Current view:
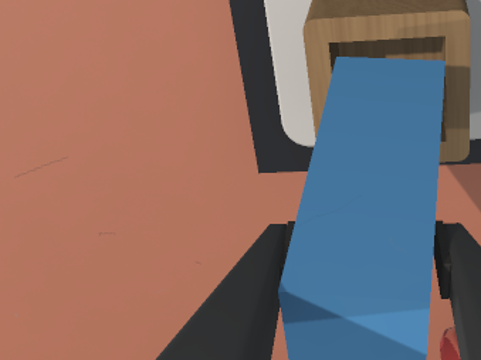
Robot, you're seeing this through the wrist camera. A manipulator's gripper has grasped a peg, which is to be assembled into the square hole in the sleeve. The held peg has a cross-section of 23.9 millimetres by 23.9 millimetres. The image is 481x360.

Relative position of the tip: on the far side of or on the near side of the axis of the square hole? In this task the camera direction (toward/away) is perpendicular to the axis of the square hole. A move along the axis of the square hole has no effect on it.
Near side
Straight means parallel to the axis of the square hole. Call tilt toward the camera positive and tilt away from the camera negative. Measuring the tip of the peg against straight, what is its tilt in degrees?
+11°
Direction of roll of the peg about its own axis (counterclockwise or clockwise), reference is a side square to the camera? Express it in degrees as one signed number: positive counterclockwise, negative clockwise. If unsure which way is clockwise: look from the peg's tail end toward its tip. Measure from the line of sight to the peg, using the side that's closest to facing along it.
7
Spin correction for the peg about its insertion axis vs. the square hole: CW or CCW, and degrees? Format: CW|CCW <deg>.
CCW 4
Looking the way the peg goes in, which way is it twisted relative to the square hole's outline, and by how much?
Clockwise, 4°
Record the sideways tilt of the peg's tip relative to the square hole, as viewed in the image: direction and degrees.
Right, 4°
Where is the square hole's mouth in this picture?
[389, 94]
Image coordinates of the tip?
[390, 104]
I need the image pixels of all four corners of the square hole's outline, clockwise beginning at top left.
[328, 42], [445, 36], [446, 141], [338, 146]
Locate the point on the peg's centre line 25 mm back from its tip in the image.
[380, 174]
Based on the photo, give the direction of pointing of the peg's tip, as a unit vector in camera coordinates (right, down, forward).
[0.12, -0.71, 0.69]
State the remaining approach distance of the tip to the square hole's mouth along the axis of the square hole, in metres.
0.0074 m
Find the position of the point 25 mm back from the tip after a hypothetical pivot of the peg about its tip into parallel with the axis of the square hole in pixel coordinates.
[388, 155]
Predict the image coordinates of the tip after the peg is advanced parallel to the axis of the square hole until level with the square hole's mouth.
[390, 91]
